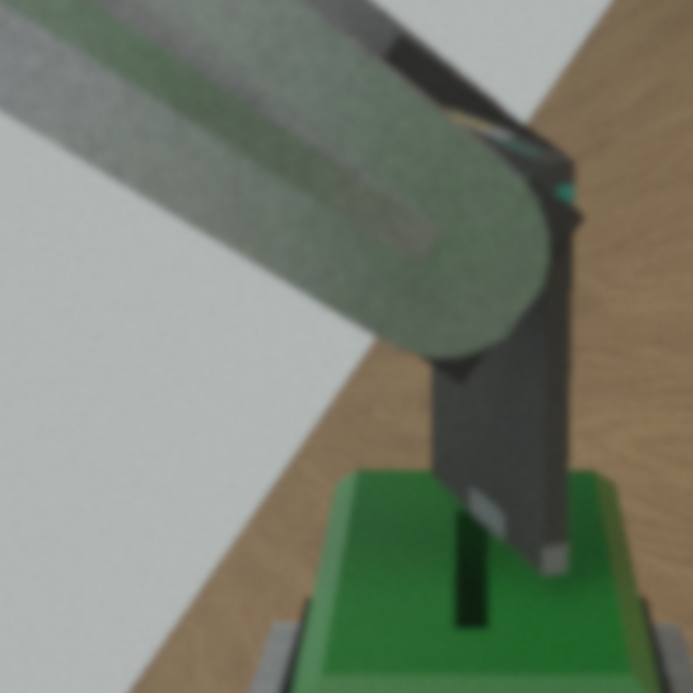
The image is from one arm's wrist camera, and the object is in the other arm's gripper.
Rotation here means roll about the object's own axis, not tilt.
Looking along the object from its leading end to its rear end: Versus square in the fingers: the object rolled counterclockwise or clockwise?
clockwise
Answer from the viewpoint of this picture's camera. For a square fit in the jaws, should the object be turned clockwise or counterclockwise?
clockwise
